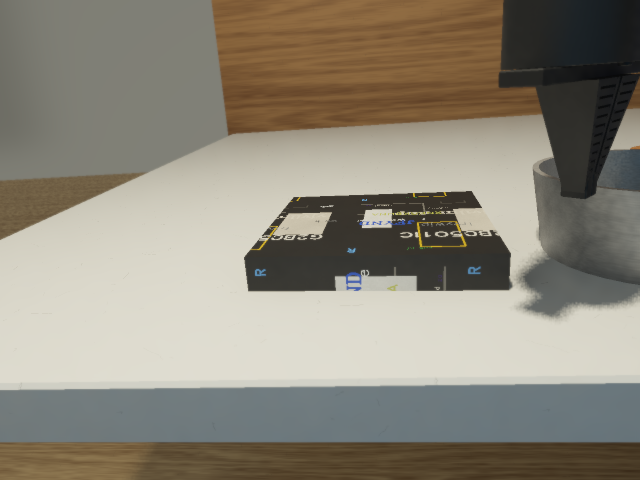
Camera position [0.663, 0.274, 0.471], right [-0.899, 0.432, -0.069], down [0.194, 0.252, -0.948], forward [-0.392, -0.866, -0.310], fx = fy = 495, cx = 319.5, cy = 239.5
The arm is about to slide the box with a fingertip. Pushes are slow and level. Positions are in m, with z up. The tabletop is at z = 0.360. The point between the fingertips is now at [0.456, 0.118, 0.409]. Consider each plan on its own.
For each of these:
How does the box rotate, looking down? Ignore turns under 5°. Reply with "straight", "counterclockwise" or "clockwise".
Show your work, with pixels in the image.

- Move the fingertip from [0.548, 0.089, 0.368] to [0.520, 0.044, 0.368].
Center of mass: [377, 233]
Path: [383, 298] to [381, 259]
Looking along the push, its line passes 0.002 m right of the center of mass.
That leaves almost no lever to turn it.
Answer: straight

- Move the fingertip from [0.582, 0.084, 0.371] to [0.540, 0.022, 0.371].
Center of mass: [377, 233]
Path: [313, 306] to [333, 251]
Looking along the push, its line passes 0.025 m left of the center of mass.
Pushing on the left turns it clockwise.
Answer: clockwise
